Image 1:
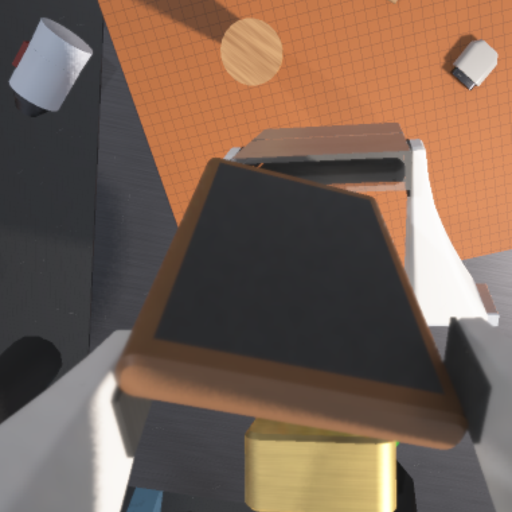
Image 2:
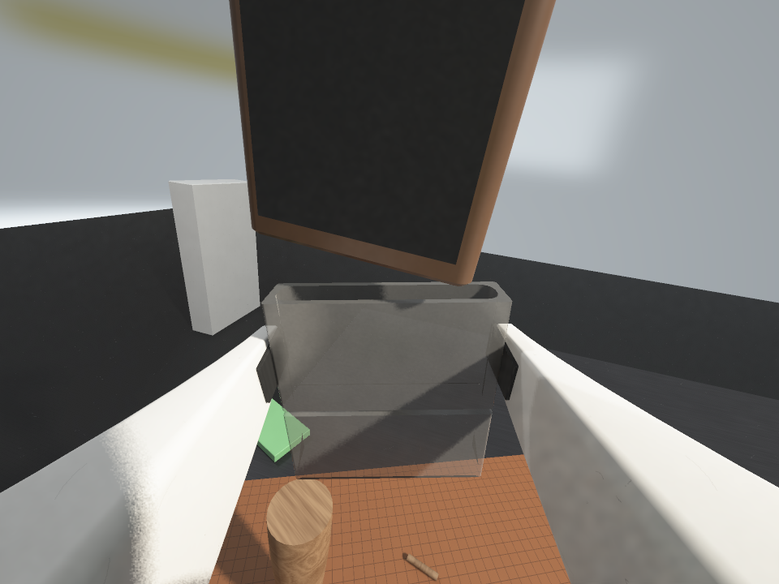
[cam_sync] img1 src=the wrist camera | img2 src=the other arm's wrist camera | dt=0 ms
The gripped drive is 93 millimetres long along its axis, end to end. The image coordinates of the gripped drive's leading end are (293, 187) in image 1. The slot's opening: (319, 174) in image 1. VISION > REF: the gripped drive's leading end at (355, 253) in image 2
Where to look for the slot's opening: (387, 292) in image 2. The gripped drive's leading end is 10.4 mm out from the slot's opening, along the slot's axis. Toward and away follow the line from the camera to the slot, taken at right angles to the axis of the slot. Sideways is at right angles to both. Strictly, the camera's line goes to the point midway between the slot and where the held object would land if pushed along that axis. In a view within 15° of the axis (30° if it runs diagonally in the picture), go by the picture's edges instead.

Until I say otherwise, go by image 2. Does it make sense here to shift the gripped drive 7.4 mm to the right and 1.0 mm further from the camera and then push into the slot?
Not yet. Swing the gripped drive's back end 7° to the left and 6° further from the camera, pivoting on its tip. Turn it 19° anticlockwise, as seen from its back end. Then make that move, and guide it straight in.
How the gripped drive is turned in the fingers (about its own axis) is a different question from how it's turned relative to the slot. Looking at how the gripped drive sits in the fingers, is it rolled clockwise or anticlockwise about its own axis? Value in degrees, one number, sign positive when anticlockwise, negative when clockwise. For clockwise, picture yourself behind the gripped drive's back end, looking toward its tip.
-17
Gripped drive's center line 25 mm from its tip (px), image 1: (294, 220)
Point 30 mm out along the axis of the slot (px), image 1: (310, 200)
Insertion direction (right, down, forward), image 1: [0.11, -0.41, 0.90]
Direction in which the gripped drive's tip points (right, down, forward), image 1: [-0.03, -0.49, 0.87]
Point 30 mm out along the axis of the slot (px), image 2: (386, 161)
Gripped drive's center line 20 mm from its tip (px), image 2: (362, 161)
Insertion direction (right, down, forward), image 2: [0.00, 0.91, 0.41]
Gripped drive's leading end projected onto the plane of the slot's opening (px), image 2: (357, 294)
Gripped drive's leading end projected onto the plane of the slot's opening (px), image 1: (297, 179)
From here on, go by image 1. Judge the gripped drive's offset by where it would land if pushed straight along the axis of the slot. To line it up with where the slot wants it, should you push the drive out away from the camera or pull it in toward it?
Pull in
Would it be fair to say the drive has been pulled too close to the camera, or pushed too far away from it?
pushed
